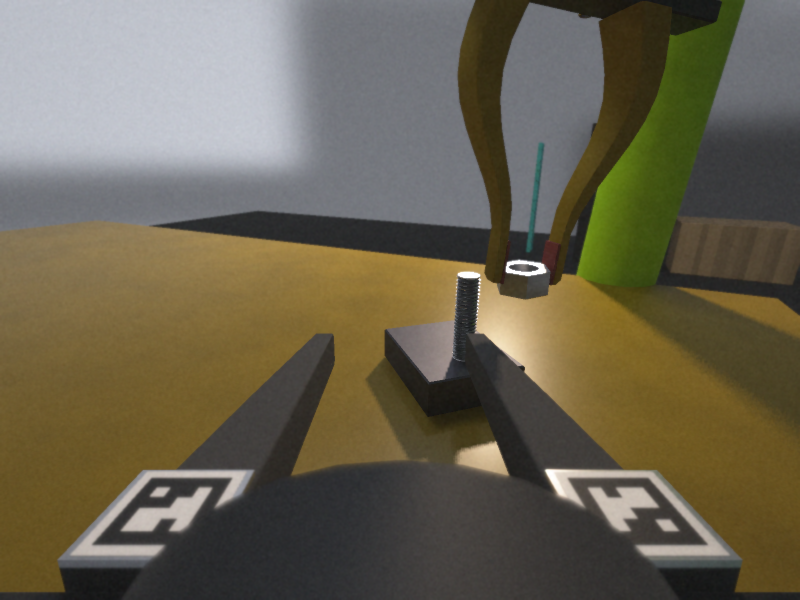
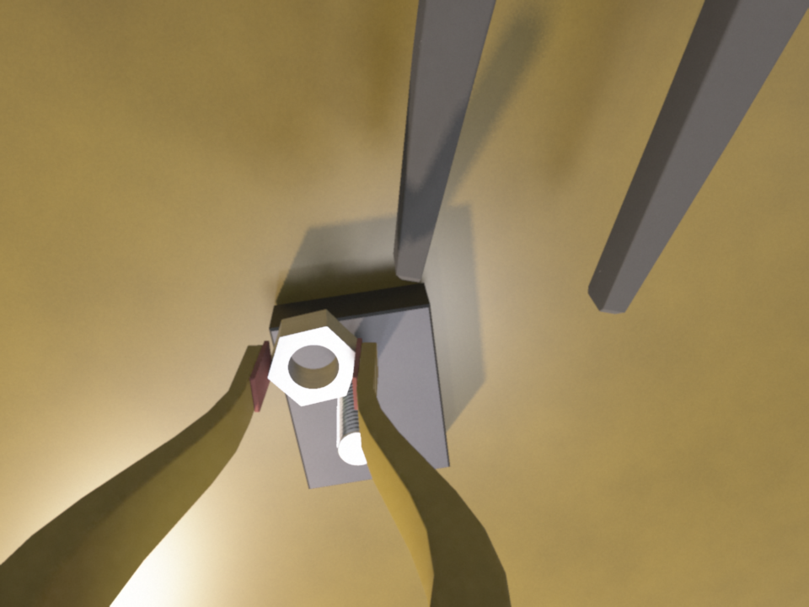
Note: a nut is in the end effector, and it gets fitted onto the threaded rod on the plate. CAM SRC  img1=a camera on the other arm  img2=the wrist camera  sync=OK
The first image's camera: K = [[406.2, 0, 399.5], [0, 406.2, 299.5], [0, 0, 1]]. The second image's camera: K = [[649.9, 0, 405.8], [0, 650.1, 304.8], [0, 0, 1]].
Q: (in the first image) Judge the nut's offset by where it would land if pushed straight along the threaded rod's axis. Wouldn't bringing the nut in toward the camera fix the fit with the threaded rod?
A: No
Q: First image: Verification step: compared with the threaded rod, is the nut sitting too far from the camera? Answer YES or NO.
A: NO
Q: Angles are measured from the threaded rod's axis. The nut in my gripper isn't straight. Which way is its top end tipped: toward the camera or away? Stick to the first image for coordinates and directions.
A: Toward the camera.
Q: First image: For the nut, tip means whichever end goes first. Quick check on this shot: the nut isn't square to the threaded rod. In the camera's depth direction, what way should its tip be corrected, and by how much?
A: Toward the camera, 2°
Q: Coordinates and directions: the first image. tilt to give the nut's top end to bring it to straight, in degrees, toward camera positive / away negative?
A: -2°
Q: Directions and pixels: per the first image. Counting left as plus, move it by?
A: 20.0 mm
